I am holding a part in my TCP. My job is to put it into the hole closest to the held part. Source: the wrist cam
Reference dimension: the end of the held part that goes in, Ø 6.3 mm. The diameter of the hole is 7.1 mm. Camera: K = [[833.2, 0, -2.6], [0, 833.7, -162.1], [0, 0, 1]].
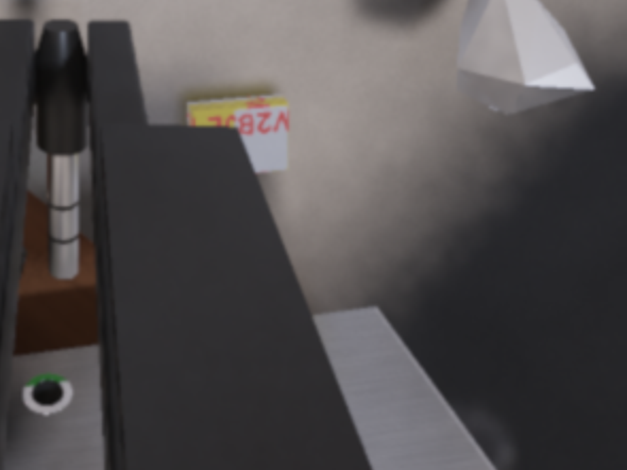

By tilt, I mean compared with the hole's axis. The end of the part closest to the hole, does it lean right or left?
It leans left.

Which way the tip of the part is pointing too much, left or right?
It points too much to the left.

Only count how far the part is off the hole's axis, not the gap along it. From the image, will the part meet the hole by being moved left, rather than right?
Yes

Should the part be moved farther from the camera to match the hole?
No
